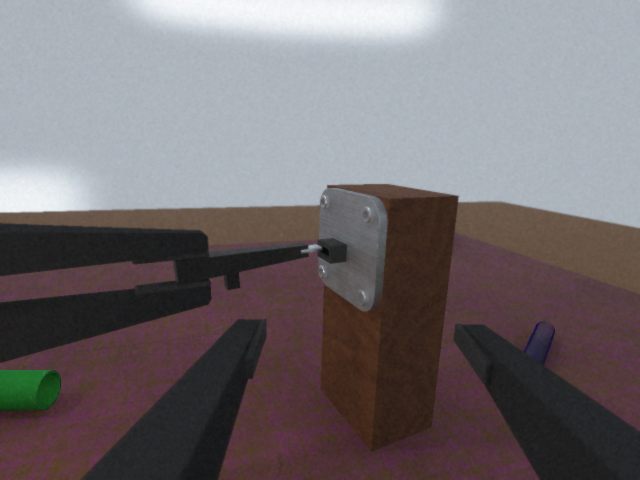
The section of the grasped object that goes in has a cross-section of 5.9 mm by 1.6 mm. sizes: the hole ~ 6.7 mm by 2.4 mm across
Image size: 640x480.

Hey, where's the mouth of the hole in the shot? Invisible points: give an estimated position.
(324, 251)
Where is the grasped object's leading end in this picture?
(318, 247)
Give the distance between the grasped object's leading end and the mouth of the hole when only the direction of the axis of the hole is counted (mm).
1.3 mm
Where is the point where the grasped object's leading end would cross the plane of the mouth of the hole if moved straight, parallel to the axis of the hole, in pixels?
(322, 247)
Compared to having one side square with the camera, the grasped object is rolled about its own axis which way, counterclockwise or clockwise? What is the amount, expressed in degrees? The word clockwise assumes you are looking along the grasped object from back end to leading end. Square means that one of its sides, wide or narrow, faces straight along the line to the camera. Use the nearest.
Can't tell exactly from this view: somewhere between 37 degrees clockwise and 8 degrees clockwise. A closer look or another angle would help.
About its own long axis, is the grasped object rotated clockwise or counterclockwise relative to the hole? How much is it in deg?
Unclear from this view: somewhere between 23 degrees clockwise and 7 degrees counterclockwise. A closer look or another angle would help.
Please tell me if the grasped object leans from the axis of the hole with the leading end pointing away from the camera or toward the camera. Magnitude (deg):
Toward, 1 degree
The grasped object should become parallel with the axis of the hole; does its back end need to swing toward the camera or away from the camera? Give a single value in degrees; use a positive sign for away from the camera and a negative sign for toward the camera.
-1
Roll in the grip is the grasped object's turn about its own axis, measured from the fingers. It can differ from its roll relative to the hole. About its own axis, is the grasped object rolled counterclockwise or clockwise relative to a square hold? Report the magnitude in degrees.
Can't tell exactly from this view: somewhere between 24 degrees clockwise and 5 degrees counterclockwise. I'd look again from closer, or from another side.
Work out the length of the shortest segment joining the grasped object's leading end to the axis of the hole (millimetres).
2.1 mm
